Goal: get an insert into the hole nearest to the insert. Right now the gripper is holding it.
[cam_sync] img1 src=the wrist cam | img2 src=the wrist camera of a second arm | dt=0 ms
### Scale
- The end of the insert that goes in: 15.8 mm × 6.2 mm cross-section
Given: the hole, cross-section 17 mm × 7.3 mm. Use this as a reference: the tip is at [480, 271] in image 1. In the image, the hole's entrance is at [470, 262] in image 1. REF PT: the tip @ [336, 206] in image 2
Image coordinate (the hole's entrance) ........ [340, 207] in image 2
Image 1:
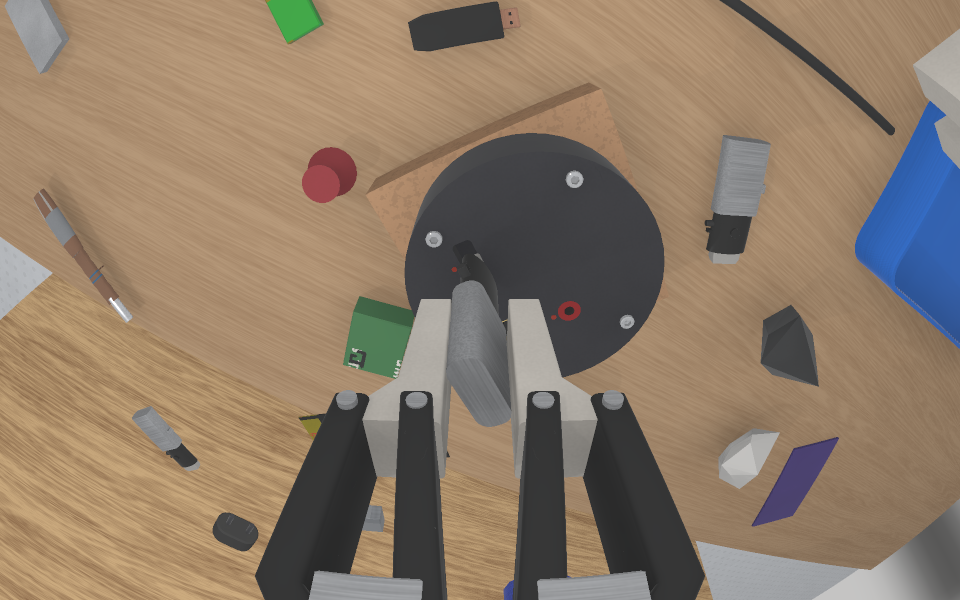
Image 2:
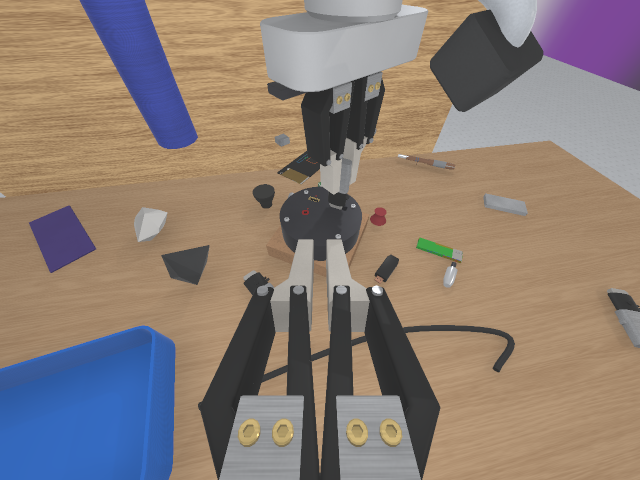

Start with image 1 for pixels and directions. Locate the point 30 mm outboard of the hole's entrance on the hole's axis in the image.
[469, 308]
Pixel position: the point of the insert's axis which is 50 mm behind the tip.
[480, 361]
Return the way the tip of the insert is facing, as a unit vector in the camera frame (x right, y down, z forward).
[0.00, -0.54, 0.84]
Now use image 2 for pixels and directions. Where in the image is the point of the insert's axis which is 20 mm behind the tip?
[337, 193]
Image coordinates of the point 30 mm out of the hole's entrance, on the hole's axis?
[342, 187]
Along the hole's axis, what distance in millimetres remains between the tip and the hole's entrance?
0 mm
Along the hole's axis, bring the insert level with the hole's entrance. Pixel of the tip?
[336, 206]
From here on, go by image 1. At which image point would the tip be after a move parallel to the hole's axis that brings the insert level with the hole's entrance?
[480, 270]
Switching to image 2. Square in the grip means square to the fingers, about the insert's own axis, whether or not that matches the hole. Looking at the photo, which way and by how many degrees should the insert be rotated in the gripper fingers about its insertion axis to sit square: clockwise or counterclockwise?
clockwise, 24°
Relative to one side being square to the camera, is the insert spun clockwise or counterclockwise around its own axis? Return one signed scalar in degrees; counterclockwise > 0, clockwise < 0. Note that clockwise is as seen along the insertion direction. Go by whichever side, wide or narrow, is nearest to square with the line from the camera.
-19
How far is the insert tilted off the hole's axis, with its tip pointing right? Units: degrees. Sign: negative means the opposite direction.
0
